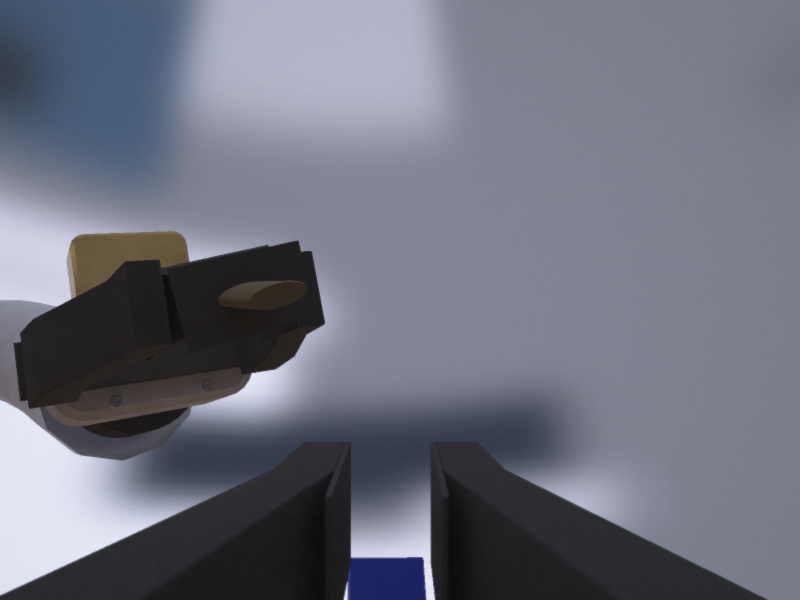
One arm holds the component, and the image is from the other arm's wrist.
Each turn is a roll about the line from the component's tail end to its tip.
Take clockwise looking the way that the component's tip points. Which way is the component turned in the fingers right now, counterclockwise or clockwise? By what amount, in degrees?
9° clockwise
